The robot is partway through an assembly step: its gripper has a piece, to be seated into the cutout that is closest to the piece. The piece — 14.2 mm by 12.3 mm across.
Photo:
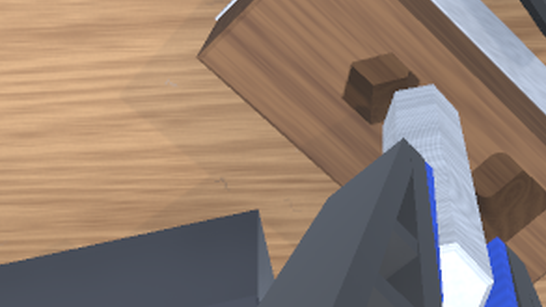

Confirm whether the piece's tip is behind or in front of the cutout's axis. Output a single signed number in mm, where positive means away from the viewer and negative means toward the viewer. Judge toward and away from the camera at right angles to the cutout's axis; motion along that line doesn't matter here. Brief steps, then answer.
Leading end at [420, 117], cutout at [380, 90]
Gap along the axis ≈ 3.4 mm
Pushed straight in, it lands at [419, 110]
Its miss has a component of 20.2 px away from the viewer
Scale that way ≈ 4.86 px/mm
Offset = 20.2 / 4.86 = 4.2 mm
=> 4.2

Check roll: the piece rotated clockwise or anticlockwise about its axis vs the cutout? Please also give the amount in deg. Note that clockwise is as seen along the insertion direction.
3° clockwise

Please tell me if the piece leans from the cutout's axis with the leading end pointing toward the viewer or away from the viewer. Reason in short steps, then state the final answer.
If it were straight, the piece would be seen about 23° from end-on
It's seen about 19° from end-on
Its back end leans 23 - 19 = 4° toward the viewer, so its leading end points away from the viewer
=> away

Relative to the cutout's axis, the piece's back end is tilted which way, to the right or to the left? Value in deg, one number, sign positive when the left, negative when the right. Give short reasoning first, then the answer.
Leading end at [420, 117]
10 mm back along its center line: [422, 135]
If it were straight, that would be at [421, 138]
The difference has a component of 0.5 px to the right
At about 5.61 px/mm, that's 0.5 / 5.61 = 0.1 mm
Its back end leans asin(0.1 / 10) = 1° that way, so its leading end points to the left
=> -1

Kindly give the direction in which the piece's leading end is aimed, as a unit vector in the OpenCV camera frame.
[0.00, -0.30, 0.96]

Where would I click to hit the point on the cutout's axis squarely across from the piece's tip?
[380, 96]
